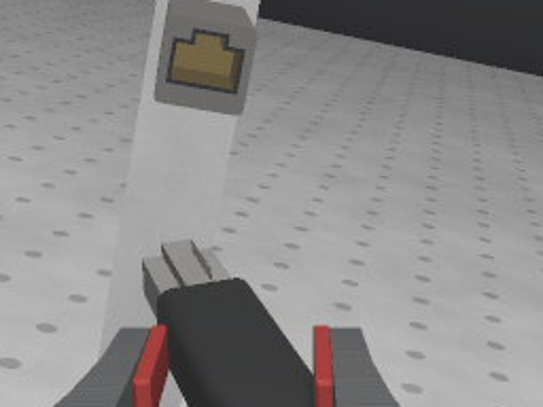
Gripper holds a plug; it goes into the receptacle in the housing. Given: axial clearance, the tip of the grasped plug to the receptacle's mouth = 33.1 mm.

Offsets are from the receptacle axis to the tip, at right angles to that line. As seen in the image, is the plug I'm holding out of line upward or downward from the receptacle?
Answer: downward

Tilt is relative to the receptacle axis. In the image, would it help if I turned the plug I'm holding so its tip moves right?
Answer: Yes

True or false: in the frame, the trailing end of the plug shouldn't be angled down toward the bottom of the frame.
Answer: True

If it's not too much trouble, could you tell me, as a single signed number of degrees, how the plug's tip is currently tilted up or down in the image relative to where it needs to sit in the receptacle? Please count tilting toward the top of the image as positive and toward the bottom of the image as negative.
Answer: +7°

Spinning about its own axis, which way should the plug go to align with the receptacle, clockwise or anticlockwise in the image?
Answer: It should go clockwise.

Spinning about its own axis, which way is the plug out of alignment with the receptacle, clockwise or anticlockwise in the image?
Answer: It's out anticlockwise.

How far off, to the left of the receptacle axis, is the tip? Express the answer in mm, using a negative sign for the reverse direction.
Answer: 5.2

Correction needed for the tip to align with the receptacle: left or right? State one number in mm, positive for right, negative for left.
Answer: 5.2
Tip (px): (177, 270)
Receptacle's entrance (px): (205, 66)
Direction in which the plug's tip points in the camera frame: [-0.27, -0.42, 0.87]
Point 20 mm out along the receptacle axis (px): (208, 85)
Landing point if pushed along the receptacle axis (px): (177, 210)
